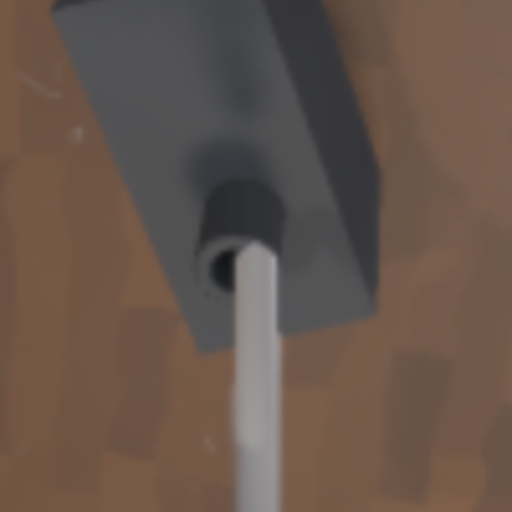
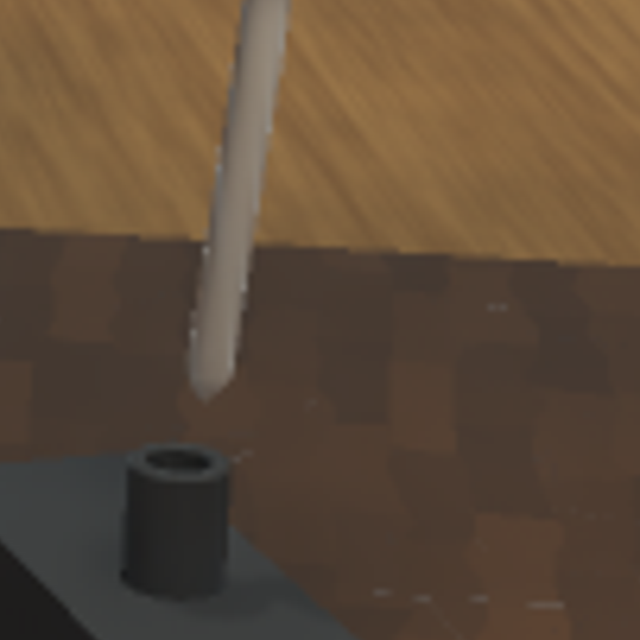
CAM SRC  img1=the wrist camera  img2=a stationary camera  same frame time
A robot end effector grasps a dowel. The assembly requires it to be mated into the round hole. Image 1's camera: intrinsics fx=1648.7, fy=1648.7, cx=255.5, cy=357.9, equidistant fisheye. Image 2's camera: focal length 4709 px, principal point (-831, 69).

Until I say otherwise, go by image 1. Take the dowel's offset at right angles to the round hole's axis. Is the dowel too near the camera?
Yes

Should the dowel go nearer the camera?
No

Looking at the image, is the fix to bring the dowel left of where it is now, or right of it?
The fix is to bring it left.

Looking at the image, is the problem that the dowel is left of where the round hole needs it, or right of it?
It's right of it.

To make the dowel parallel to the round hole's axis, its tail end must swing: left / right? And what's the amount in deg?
Left, 5°

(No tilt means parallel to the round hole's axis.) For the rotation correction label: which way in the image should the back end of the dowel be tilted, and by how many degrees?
Left, 5°

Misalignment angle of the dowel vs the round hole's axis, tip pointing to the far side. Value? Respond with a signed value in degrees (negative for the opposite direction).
-4

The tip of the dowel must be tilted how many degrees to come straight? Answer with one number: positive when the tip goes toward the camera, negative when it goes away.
-4°

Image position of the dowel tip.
(256, 247)

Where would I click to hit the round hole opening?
(235, 272)

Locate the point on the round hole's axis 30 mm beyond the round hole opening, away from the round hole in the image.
(209, 435)

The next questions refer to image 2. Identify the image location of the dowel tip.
(204, 398)

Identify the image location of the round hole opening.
(179, 459)

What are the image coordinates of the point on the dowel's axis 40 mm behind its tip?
(262, 32)

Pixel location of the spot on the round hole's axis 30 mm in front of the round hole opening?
(195, 174)

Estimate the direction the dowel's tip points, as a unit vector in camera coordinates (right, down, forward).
[-0.06, 0.92, 0.38]

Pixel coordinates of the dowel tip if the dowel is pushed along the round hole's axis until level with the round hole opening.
(202, 436)

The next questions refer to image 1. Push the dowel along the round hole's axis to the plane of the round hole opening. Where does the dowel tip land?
(259, 227)

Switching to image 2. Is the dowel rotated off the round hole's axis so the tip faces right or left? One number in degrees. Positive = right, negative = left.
-5

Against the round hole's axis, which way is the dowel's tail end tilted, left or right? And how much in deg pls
Right, 5°
